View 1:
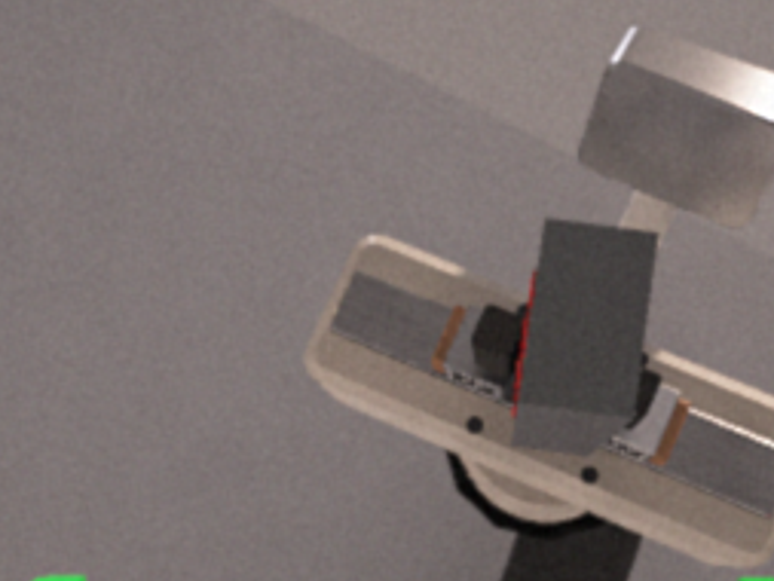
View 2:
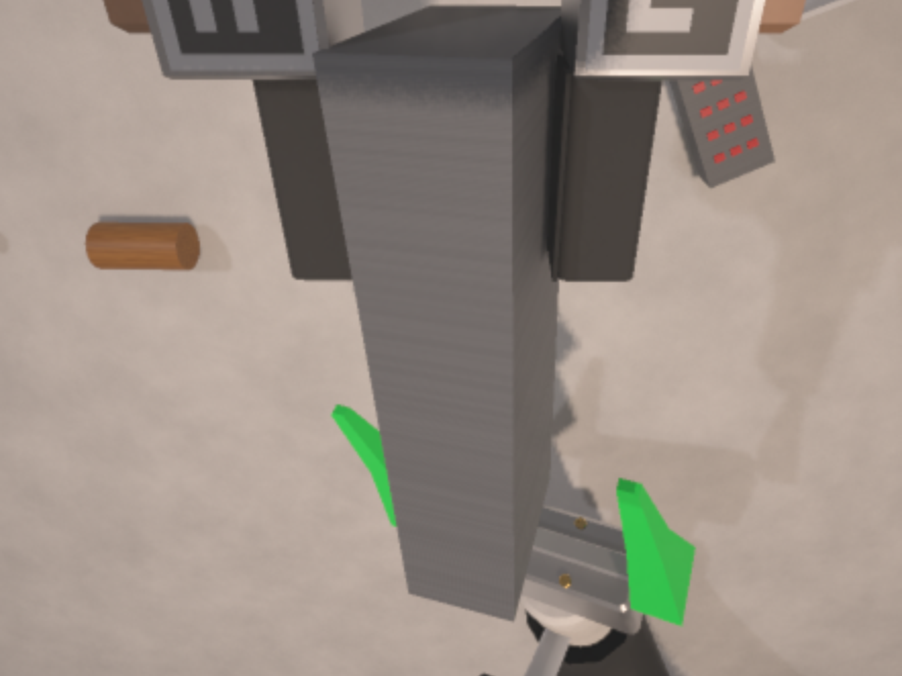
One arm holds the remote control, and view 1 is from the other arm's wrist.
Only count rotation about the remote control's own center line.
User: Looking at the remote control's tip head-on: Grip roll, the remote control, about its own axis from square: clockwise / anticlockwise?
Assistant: anticlockwise

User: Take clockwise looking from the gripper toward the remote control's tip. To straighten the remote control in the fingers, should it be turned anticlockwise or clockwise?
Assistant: anticlockwise

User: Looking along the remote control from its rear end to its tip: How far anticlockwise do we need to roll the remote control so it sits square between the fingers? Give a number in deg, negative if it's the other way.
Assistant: 15.3
